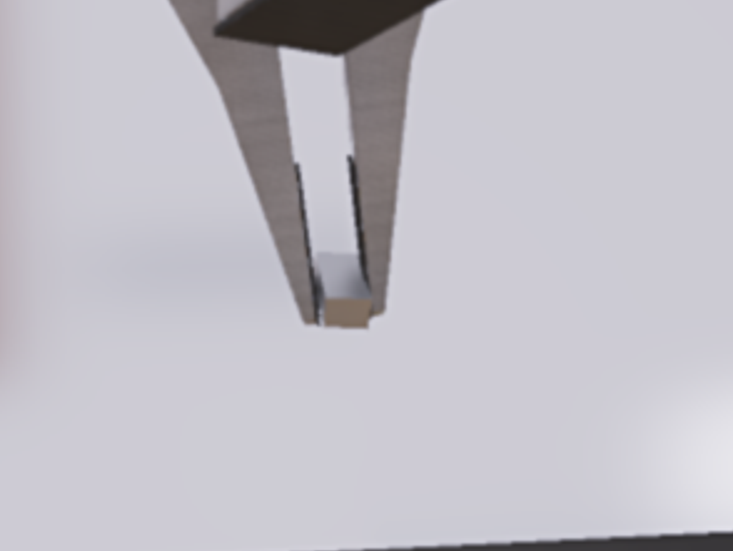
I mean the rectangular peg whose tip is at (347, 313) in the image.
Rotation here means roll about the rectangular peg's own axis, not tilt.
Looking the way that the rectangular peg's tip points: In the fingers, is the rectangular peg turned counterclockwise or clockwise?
Counterclockwise
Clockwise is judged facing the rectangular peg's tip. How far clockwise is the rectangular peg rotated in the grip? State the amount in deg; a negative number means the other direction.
+11
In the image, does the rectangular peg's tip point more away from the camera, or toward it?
Toward
